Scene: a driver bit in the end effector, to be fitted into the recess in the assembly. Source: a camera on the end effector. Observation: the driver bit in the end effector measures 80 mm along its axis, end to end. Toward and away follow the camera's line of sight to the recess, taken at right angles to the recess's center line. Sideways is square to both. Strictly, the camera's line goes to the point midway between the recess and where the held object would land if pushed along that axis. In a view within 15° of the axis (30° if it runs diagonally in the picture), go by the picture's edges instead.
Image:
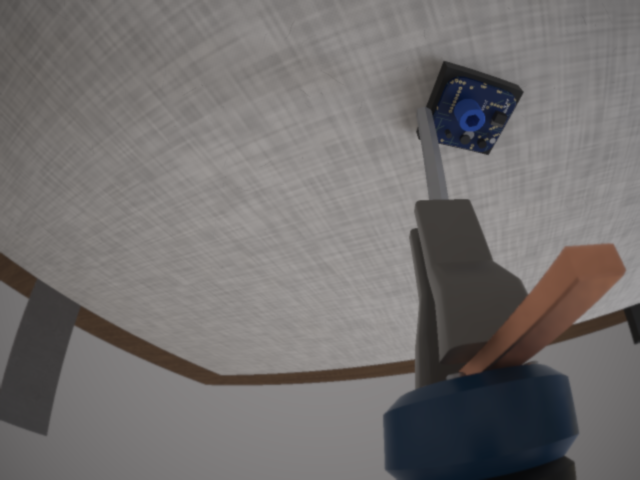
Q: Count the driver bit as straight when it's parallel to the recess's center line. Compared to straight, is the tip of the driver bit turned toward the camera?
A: Yes

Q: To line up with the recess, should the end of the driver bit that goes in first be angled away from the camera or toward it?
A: away

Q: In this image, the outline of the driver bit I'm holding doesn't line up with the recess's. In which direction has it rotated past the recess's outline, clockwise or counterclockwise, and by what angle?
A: Counterclockwise, 13°.

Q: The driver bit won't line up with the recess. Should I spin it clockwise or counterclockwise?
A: Spin it 13° clockwise.

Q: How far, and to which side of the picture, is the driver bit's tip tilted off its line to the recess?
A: 6° to the right

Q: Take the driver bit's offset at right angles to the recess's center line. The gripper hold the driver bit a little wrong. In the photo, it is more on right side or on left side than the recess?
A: Left side

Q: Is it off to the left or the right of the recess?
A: left

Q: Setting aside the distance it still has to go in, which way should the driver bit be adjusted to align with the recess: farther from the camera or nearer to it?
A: Farther

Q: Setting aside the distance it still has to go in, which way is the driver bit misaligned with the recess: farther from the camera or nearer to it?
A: Nearer
